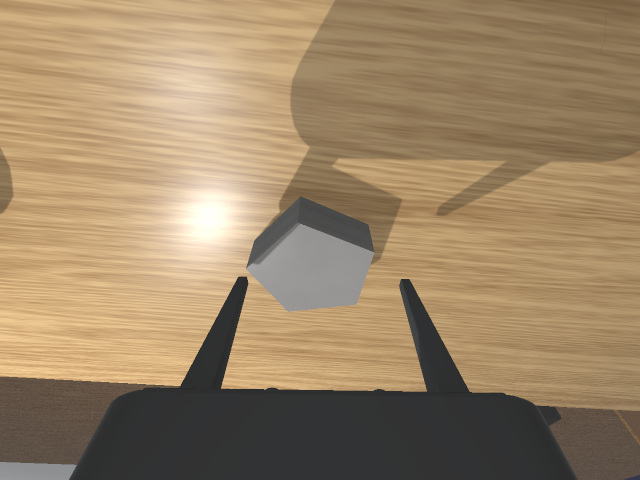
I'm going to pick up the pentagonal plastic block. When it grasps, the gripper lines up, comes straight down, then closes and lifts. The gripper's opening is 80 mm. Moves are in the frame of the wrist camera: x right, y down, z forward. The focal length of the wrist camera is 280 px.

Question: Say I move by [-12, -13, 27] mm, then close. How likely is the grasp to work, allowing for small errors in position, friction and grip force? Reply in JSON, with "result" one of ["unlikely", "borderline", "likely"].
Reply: {"result": "likely"}

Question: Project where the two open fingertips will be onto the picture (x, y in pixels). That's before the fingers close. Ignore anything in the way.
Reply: [239, 253] and [368, 255]
